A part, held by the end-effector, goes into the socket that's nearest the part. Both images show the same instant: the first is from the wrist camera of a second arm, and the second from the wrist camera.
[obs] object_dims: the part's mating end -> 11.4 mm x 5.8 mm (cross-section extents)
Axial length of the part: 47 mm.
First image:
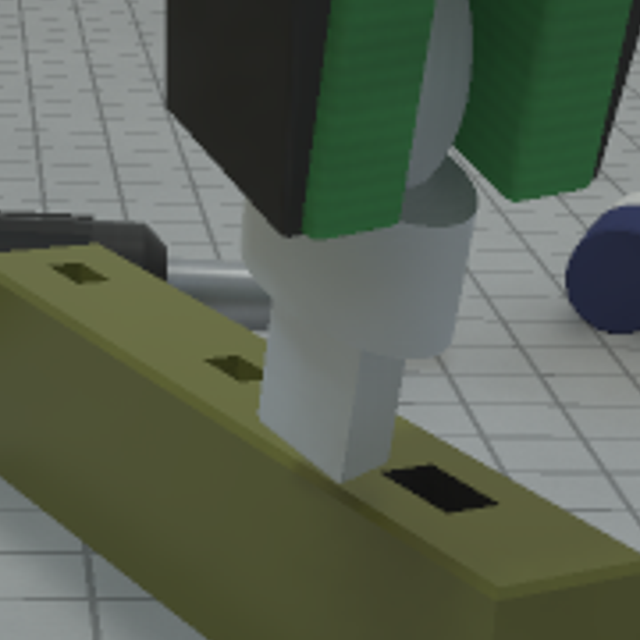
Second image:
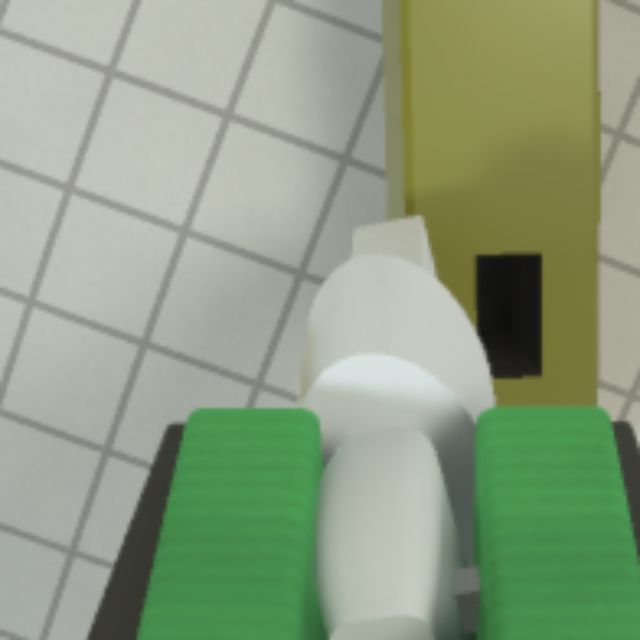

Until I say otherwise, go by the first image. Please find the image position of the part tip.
[322, 442]
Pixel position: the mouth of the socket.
[439, 488]
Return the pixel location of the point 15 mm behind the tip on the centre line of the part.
[342, 304]
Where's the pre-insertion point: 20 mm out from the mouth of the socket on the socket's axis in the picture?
[454, 276]
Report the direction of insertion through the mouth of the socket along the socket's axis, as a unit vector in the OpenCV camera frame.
[-0.07, 0.90, 0.44]
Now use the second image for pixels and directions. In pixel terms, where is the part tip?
[403, 276]
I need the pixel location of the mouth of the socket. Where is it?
[508, 316]
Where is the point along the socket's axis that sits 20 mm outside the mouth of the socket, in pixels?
[549, 380]
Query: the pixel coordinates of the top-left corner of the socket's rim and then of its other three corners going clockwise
[475, 254], [541, 252], [541, 377], [476, 380]
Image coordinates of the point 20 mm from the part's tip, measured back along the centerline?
[401, 411]
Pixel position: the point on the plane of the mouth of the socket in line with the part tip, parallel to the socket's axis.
[399, 266]
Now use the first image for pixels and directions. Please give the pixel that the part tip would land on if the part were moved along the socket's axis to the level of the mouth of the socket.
[319, 484]
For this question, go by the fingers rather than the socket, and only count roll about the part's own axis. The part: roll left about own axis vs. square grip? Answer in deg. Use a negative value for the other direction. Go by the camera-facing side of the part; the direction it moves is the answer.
-12.2
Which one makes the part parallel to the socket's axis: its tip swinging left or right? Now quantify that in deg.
right, 5.0°
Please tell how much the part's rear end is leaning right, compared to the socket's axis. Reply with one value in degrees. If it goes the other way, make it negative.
5.0
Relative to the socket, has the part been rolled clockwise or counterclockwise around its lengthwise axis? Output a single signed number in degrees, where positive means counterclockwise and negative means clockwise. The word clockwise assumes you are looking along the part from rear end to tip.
12.2
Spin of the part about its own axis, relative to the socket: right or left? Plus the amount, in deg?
right, 12.2°
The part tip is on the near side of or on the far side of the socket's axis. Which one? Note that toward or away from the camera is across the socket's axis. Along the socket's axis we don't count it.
near side
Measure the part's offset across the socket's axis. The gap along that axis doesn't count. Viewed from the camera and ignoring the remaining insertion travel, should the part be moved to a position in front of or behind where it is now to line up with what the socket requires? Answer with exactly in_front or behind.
behind
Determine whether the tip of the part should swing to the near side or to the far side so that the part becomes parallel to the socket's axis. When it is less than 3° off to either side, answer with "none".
near side
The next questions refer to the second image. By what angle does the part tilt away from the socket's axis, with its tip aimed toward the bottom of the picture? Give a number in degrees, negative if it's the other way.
-17.5
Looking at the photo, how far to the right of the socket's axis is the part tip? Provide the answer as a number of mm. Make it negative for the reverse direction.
-10
